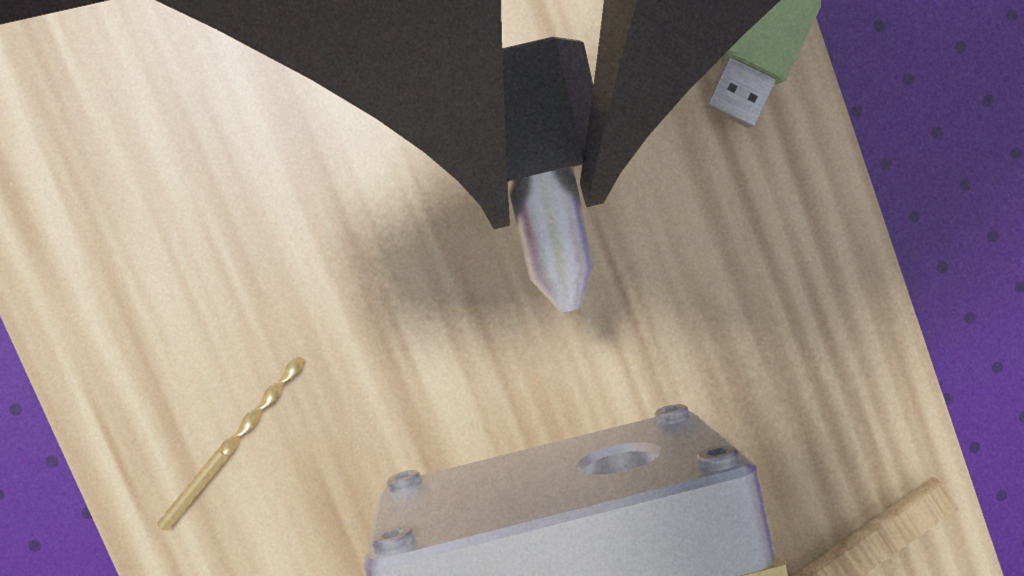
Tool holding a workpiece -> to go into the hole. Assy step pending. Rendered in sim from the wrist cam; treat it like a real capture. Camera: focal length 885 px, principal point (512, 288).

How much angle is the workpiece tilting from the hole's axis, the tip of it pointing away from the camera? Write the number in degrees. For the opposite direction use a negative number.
0

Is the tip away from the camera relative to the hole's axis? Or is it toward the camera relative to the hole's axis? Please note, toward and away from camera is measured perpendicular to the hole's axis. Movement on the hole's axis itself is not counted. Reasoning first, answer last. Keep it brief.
Tip at (570, 309), hole at (618, 457)
Gap along the axis ≈ 29.1 mm
Pushed straight in, it lands at (606, 462)
Its miss has a component of 2.2 px toward the camera
Scale that way ≈ 1.72 px/mm
Offset = 2.2 / 1.72 = 1.3 mm
Final answer: Toward
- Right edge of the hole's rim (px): (653, 450)
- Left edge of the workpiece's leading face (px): (560, 311)
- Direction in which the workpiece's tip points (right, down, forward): [0.23, 0.97, 0.10]
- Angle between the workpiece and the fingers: 70°
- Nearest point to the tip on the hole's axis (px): (583, 305)
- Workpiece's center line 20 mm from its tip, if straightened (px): (545, 200)
